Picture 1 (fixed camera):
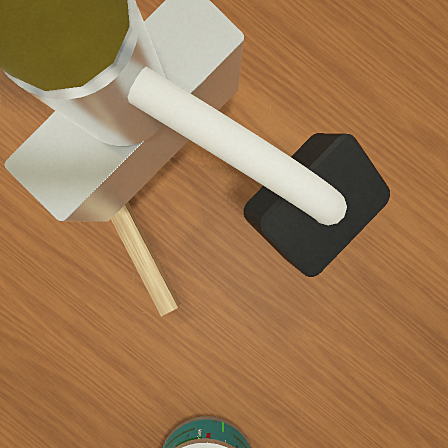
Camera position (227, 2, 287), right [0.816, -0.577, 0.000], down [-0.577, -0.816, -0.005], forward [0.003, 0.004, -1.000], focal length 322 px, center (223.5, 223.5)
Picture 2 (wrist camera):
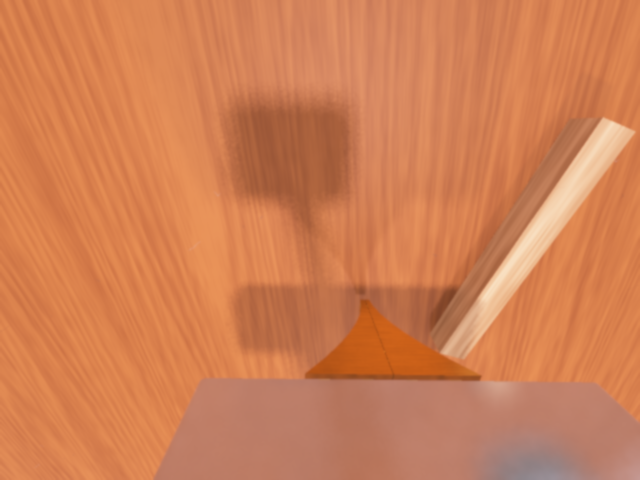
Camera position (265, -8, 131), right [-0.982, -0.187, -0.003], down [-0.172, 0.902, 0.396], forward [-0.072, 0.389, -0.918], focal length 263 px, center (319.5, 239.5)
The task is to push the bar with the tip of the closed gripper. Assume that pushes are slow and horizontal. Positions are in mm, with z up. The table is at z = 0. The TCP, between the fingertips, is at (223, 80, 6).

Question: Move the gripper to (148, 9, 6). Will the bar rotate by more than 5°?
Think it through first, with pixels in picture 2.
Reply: The push goes from (363, 304) to (545, 212).
In picture 2, it goes mostly right.
The center of mass is at (509, 255).
The push's line passes above the center of mass.
Pushing right, above the center of mass, turns it clockwise.
Answer: Yes

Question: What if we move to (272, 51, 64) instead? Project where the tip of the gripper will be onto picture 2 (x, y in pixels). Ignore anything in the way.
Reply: (263, 320)

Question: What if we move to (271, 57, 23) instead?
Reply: (281, 272)
